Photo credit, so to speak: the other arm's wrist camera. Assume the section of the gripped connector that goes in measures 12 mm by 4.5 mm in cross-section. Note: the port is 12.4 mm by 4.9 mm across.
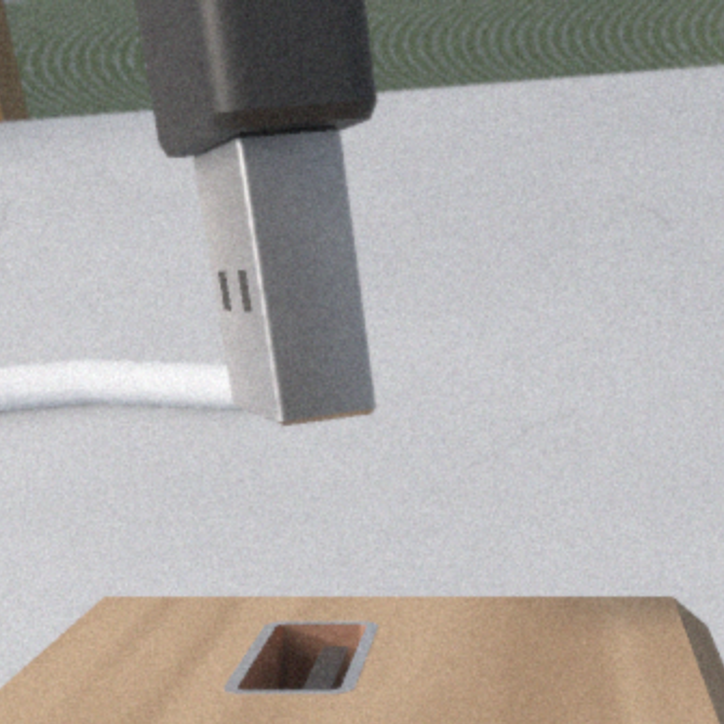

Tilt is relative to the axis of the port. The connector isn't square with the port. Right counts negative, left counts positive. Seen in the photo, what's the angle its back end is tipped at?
6°
